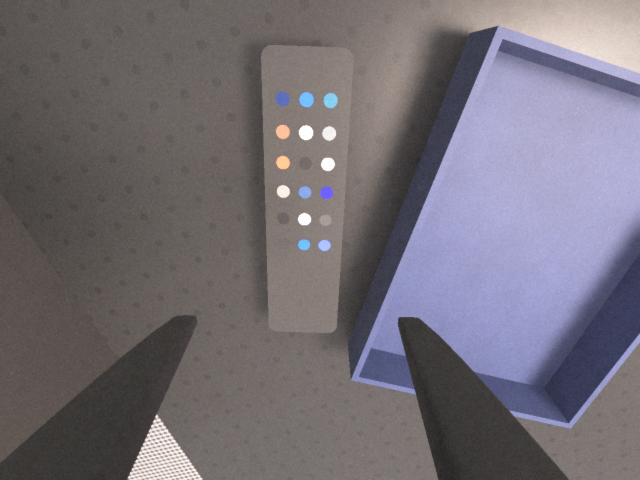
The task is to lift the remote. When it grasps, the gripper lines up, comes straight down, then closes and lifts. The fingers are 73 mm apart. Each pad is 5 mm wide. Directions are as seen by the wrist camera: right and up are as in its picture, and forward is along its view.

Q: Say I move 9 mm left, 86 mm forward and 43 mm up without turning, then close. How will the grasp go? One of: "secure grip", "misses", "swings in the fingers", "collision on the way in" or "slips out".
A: secure grip
